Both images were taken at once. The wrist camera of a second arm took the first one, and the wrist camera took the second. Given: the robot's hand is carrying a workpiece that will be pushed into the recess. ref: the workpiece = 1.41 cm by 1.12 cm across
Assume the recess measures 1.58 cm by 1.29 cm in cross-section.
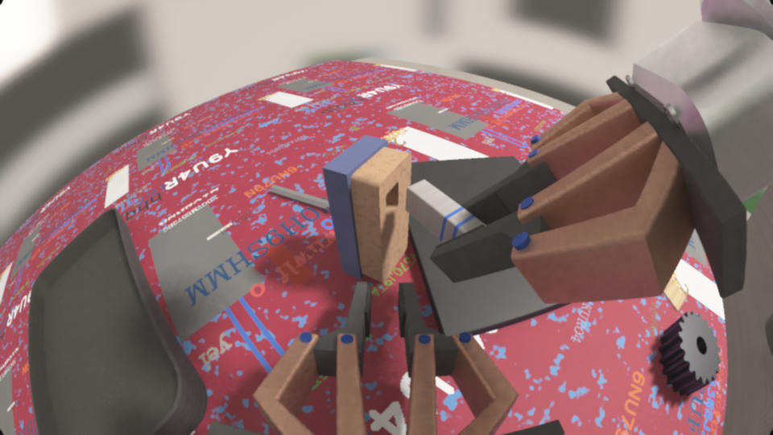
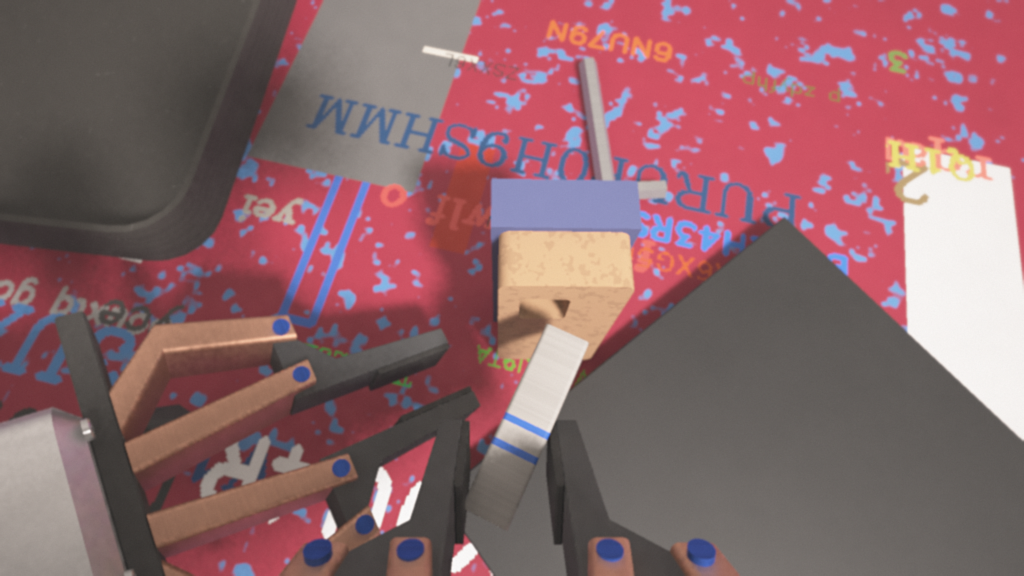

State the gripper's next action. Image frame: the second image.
Tilt the workpiece's tail end 25 degrees right, pivoting on its tip. Shift the workpiece 5.3 mm left and 3.0 mm farther from the camera. Then guide it straight in.

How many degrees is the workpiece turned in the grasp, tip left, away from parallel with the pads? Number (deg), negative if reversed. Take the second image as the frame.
-25
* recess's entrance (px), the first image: (392,201)
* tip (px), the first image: (415,195)
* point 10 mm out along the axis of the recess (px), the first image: (411,207)
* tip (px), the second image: (564,339)
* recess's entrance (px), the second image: (543,309)
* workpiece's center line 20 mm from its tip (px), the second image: (532,412)
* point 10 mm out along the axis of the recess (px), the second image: (544,346)
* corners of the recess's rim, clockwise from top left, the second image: (520,298), (571,299), (564,318), (517,318)
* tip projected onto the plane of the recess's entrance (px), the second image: (563,305)
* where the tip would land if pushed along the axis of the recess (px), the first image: (397,189)
